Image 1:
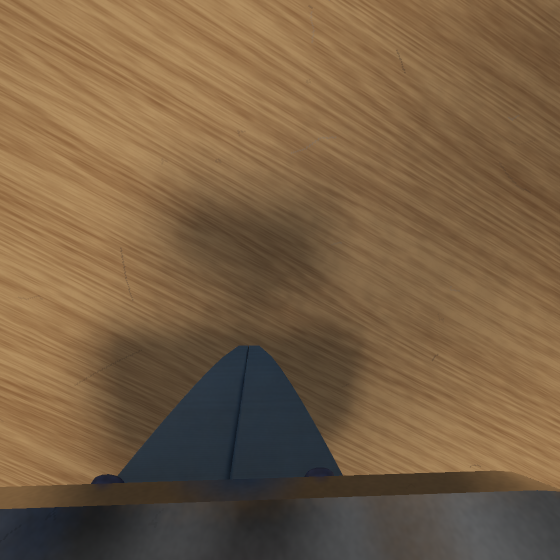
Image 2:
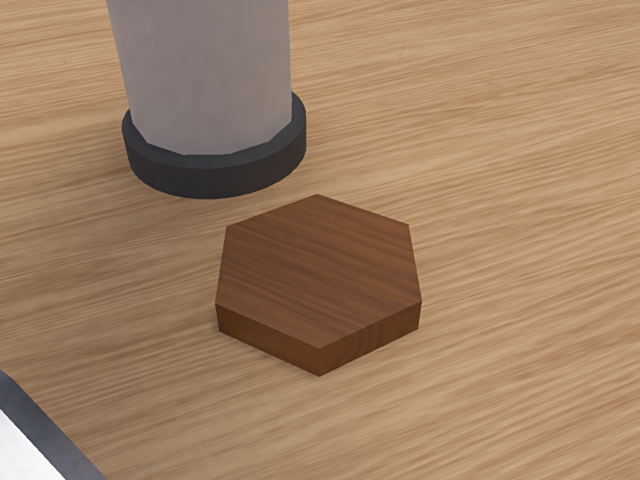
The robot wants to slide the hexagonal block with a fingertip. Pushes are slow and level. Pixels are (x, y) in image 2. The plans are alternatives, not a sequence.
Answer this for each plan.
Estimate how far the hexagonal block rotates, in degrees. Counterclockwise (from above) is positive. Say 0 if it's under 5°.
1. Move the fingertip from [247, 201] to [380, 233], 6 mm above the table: -39
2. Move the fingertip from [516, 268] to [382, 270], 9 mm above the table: 0
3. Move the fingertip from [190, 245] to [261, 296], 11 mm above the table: 24
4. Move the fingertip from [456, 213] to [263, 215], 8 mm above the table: 24
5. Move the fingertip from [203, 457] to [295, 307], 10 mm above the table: 0
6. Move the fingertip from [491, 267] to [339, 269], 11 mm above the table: 0
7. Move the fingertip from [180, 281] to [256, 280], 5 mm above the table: 0
